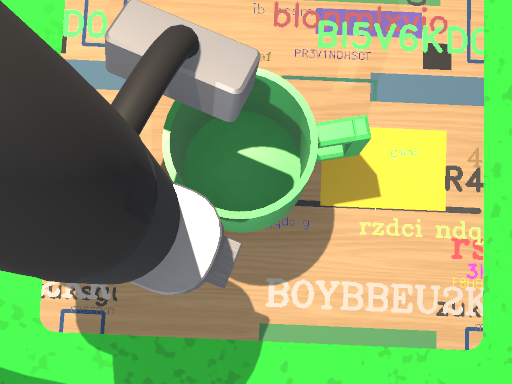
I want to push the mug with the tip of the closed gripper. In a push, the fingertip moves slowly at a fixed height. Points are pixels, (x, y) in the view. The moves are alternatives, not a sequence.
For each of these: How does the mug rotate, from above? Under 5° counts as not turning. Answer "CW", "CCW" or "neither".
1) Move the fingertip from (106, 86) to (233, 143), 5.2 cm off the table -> neither
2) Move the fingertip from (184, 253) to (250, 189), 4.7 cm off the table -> CCW
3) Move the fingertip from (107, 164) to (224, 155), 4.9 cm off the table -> neither
